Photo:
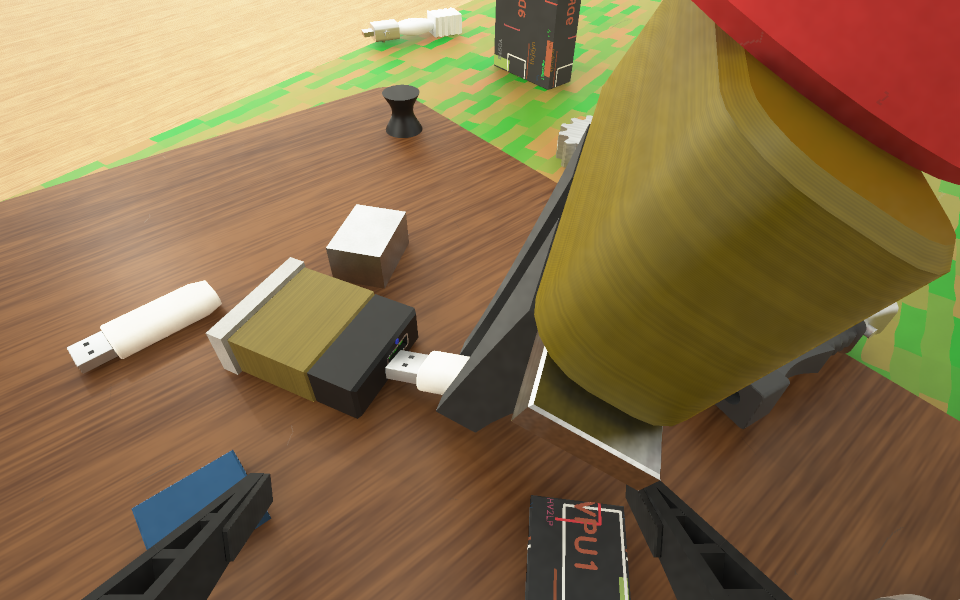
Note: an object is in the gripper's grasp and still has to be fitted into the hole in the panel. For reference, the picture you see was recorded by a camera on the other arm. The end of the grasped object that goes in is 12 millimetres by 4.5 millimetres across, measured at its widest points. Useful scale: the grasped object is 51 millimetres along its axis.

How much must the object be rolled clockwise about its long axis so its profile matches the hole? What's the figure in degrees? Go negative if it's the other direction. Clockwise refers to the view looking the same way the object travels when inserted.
-18

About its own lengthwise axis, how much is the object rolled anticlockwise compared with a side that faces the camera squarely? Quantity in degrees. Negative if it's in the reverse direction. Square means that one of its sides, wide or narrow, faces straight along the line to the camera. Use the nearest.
+35

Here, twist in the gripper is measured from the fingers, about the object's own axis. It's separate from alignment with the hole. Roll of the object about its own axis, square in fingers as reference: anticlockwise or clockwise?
clockwise

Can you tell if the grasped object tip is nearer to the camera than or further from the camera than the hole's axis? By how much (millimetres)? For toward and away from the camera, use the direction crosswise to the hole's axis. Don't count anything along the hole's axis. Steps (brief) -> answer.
Leading end at (393, 363), hole at (398, 350)
Gap along the axis ≈ 2.1 mm
Pushed straight in, it lands at (387, 361)
Its miss has a component of 5.5 px nearer to the camera
Scale that way ≈ 1.15 px/mm
Offset = 5.5 / 1.15 = 4.8 mm
Final answer: nearer, 4.8 mm
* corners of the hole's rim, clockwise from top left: (406, 334), (407, 343), (389, 367), (388, 359)
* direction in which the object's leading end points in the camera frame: [-0.96, -0.14, 0.26]
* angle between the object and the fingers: 59 degrees
